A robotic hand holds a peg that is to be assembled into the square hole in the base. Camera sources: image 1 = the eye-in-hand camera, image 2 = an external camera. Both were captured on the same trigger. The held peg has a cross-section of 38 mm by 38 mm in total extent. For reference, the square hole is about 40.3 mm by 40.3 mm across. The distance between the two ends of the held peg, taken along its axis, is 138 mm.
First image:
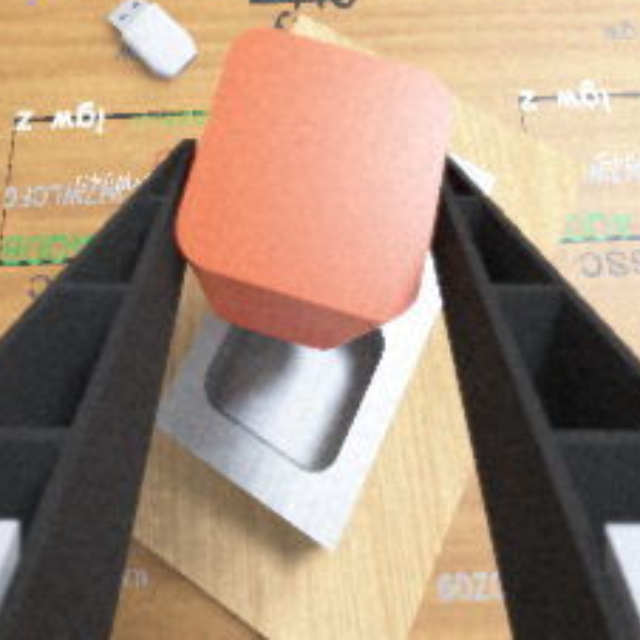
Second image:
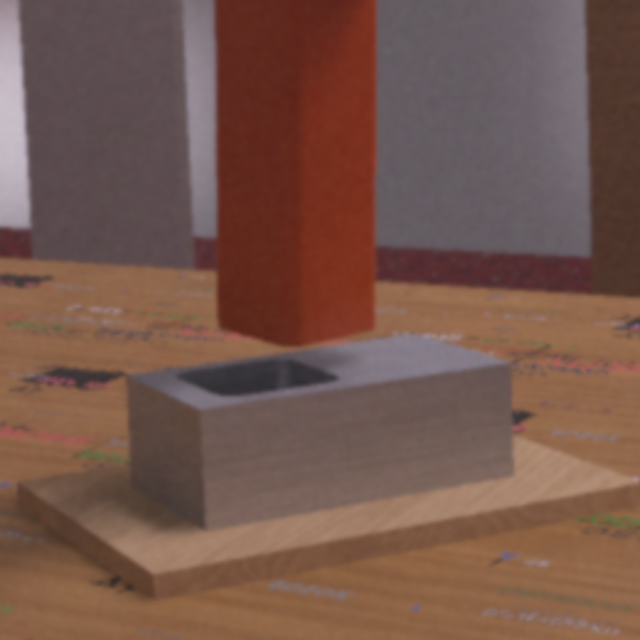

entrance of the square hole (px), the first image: [295, 362]
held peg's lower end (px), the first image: [289, 260]
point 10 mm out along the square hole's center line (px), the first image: [294, 360]
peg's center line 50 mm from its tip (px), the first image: [296, 236]
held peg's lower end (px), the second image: [296, 326]
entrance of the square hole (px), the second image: [256, 377]
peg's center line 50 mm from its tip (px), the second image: [295, 166]
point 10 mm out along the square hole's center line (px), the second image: [255, 343]
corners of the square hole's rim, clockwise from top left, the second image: [167, 374], [287, 357], [348, 380], [223, 398]
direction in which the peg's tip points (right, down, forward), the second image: [0.00, 0.99, 0.16]
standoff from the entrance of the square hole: 11 mm
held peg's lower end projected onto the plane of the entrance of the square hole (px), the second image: [297, 360]
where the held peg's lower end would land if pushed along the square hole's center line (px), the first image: [290, 265]
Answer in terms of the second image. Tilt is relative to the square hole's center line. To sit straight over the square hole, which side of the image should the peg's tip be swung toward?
Right
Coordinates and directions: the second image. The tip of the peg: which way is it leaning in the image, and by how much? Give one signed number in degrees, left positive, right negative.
2°
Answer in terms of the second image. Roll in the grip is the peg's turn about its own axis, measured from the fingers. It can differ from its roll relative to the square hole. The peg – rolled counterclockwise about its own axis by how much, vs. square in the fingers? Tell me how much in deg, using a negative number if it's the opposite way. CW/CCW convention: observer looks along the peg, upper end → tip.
-15
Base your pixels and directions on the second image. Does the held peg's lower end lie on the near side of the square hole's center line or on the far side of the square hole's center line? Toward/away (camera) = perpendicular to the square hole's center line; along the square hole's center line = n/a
far side
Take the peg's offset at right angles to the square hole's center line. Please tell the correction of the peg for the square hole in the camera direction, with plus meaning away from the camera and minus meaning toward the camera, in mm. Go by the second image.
-21 mm
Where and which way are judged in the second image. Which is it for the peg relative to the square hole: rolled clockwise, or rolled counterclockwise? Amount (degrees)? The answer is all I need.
counterclockwise, 15°
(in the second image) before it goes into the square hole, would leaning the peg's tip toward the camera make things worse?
no
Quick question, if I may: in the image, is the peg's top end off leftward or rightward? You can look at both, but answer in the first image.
It is off 4° rightward.
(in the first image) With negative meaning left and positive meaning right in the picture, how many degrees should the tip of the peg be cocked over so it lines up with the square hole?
4°
